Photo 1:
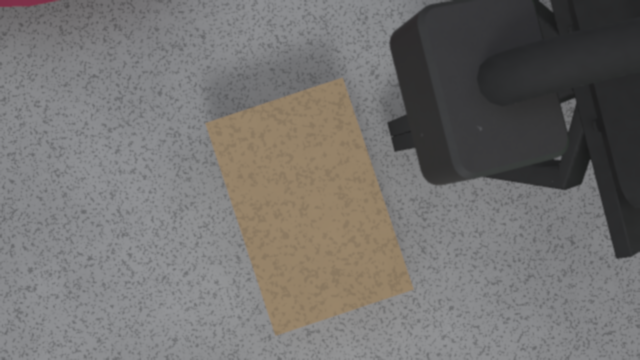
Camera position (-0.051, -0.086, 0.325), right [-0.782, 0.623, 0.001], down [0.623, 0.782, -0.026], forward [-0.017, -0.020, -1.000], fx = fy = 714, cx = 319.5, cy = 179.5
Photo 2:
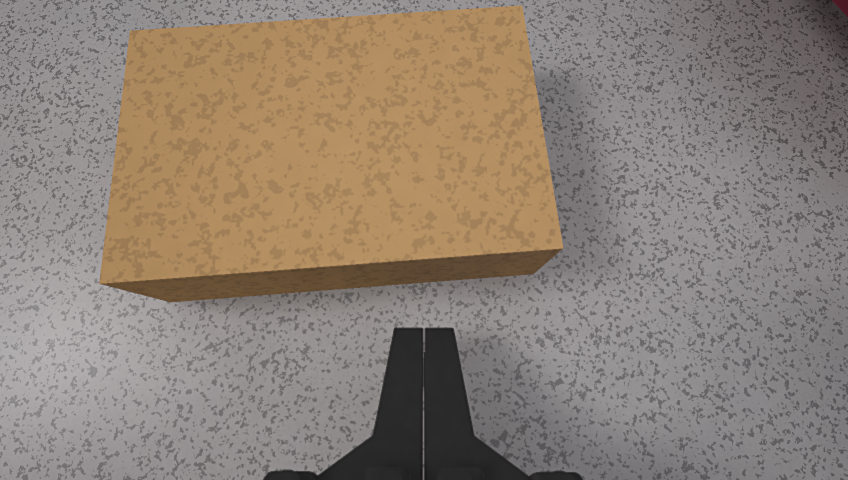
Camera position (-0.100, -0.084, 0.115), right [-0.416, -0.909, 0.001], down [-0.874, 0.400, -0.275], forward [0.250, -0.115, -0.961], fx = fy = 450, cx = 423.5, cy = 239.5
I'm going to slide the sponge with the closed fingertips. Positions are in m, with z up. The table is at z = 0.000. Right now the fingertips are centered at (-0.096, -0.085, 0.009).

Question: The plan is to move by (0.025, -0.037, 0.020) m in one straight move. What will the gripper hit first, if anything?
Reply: The sponge

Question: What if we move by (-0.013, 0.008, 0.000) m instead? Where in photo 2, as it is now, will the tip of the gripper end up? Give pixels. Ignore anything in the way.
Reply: (413, 421)
